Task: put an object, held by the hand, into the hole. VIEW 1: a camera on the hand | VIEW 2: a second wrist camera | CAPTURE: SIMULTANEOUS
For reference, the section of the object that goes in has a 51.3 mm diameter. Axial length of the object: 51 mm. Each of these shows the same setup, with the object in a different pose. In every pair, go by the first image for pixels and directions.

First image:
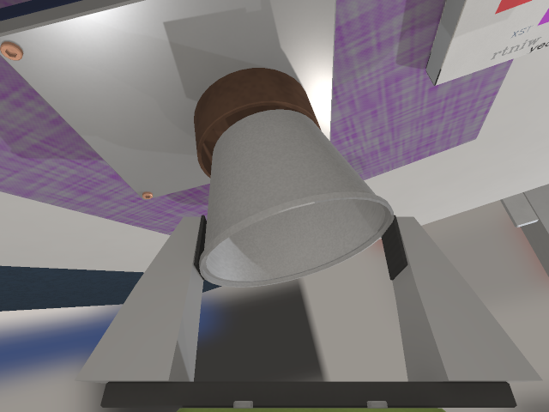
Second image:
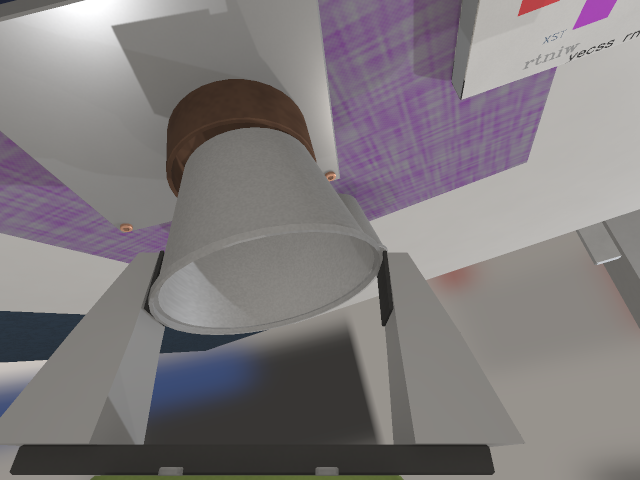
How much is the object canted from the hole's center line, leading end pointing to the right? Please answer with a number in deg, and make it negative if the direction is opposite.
-2
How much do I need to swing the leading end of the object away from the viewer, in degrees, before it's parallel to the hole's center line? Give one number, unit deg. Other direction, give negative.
2
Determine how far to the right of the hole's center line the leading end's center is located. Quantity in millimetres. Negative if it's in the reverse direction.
3
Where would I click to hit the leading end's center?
(267, 152)
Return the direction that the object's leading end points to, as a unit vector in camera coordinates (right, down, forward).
[-0.25, -0.84, 0.49]
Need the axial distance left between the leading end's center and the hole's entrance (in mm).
3 mm

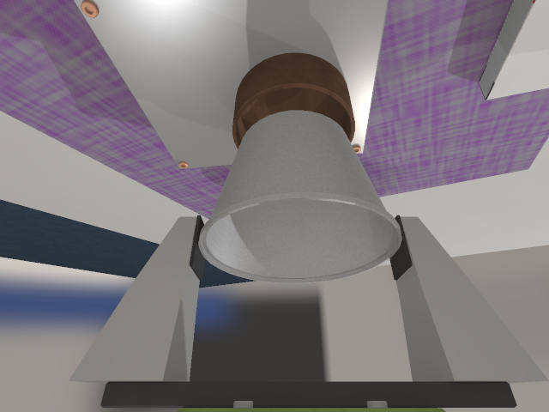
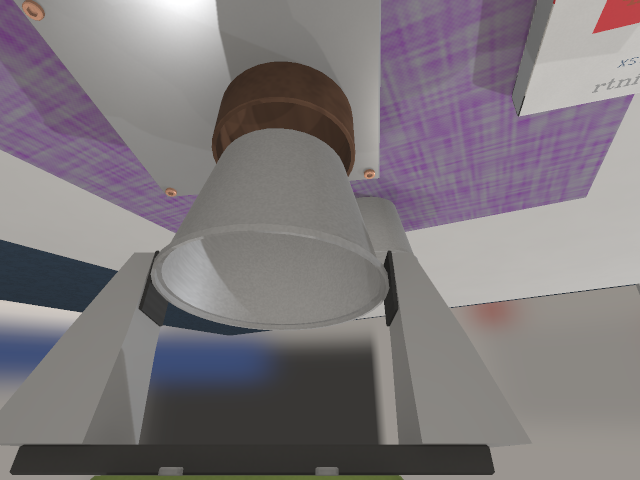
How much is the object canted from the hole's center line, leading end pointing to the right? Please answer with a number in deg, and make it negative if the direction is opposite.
0
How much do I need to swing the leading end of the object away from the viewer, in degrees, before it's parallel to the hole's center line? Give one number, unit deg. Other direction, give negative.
0
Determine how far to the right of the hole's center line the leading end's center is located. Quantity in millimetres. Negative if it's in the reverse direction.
0
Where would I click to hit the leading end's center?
(294, 153)
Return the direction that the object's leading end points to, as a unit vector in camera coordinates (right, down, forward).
[0.00, -0.84, 0.54]
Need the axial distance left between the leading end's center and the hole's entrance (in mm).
11 mm

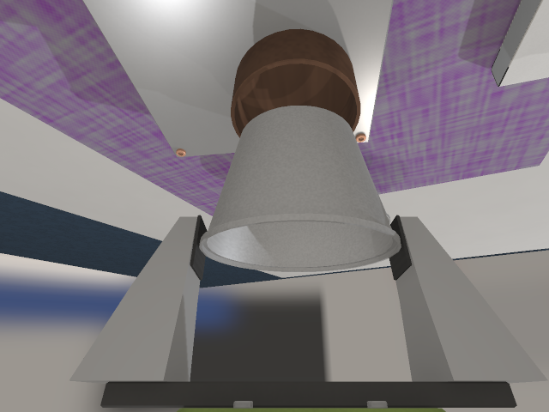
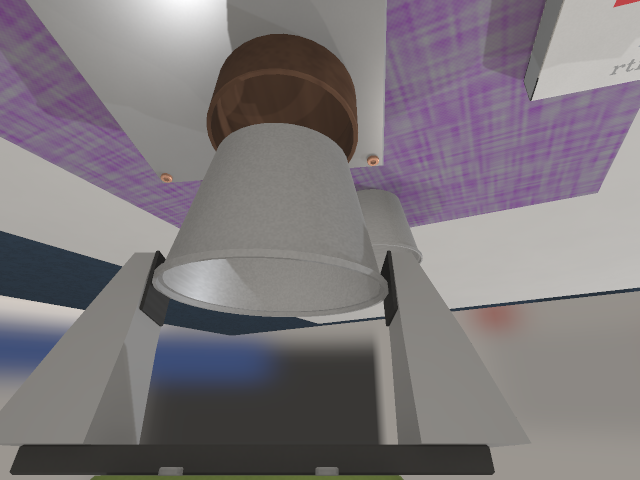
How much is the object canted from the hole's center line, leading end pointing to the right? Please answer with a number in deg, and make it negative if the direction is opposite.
1
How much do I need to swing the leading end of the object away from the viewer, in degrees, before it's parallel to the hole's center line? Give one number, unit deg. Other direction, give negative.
10
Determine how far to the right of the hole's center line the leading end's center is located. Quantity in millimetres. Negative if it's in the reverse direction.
0
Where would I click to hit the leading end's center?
(296, 144)
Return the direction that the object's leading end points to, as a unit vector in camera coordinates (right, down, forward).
[0.01, -0.92, 0.40]
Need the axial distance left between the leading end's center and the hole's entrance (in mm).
12 mm
